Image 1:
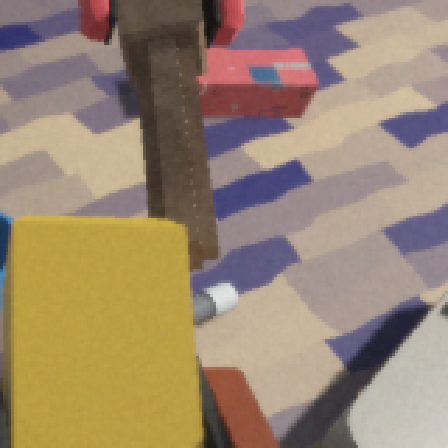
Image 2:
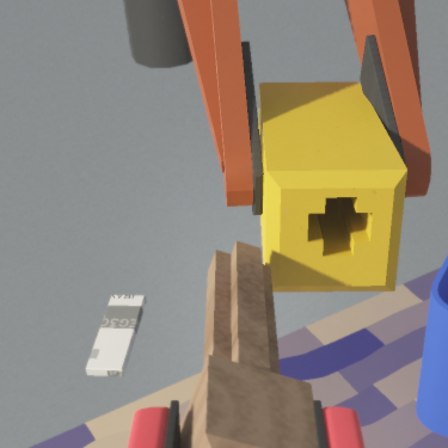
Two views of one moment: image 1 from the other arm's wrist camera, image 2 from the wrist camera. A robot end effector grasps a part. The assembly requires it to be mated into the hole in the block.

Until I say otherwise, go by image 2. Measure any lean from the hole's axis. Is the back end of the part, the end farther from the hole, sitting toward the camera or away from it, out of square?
Away from it
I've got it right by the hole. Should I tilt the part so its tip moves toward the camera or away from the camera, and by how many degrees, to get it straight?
Tip away from the camera, 3°
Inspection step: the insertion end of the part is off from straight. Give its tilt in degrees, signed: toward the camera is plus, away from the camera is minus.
3°
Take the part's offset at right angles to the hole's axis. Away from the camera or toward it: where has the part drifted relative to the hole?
Away from it
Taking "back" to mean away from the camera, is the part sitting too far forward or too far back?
too far back
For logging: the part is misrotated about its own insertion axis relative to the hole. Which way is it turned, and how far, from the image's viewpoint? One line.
clockwise 20 degrees
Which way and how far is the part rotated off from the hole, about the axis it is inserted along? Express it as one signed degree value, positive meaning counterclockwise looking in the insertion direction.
-20°
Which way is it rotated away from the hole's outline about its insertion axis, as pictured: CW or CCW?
CW
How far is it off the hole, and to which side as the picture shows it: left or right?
17 mm to the left
